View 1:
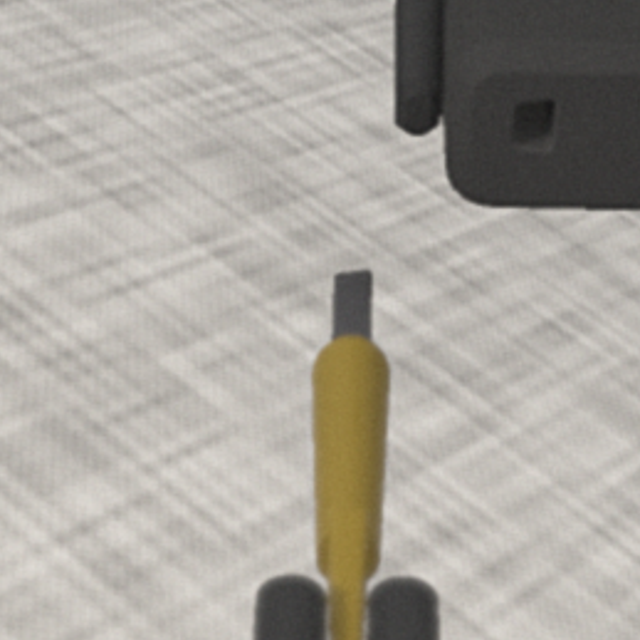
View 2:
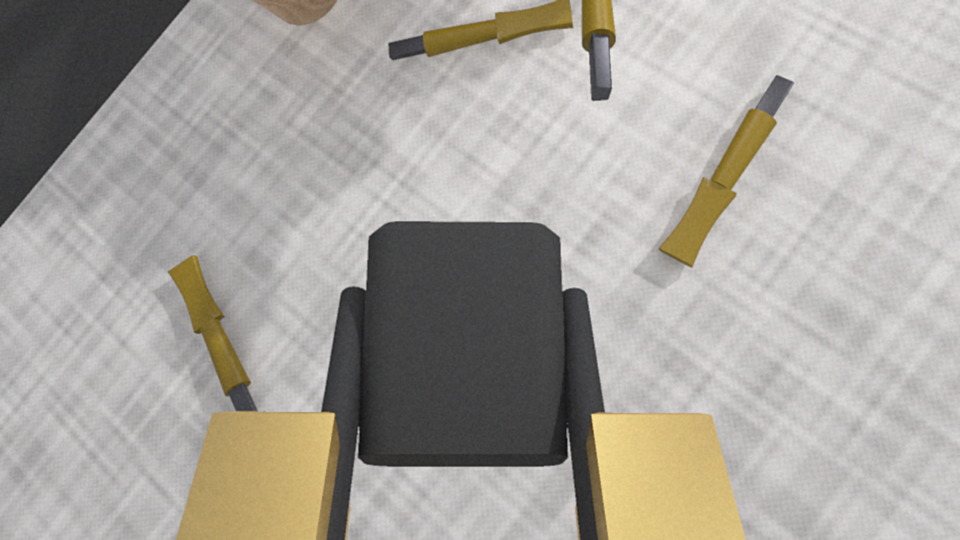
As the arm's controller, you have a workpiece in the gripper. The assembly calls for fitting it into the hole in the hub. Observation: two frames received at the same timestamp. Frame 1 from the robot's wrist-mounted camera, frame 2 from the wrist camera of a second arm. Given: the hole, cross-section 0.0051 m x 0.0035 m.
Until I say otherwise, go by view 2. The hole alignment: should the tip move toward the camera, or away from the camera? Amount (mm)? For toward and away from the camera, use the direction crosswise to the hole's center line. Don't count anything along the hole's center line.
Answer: toward, 1.9 mm
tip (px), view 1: (352, 292)
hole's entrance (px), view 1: (533, 125)
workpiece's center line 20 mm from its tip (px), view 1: (349, 465)
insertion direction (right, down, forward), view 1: [-0.01, -0.66, 0.75]
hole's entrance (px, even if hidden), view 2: (510, 234)
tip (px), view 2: (601, 94)
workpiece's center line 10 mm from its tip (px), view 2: (598, 41)
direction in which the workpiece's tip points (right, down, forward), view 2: [0.00, 0.94, -0.34]
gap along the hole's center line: 24.5 mm
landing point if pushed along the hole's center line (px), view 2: (609, 235)
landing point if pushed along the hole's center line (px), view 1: (355, 121)

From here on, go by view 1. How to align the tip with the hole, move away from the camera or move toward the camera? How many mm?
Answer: away, 1.3 mm
